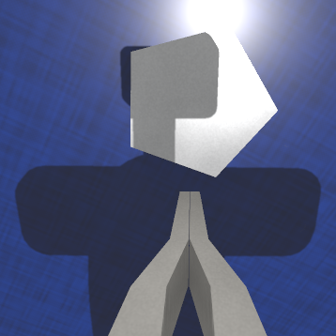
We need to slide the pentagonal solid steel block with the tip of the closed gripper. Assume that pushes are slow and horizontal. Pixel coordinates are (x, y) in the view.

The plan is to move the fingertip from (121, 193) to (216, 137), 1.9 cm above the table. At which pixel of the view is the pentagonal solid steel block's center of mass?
(196, 95)

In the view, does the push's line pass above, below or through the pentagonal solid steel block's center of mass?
Below it

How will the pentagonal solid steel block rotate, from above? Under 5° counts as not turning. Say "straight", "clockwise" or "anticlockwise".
anticlockwise
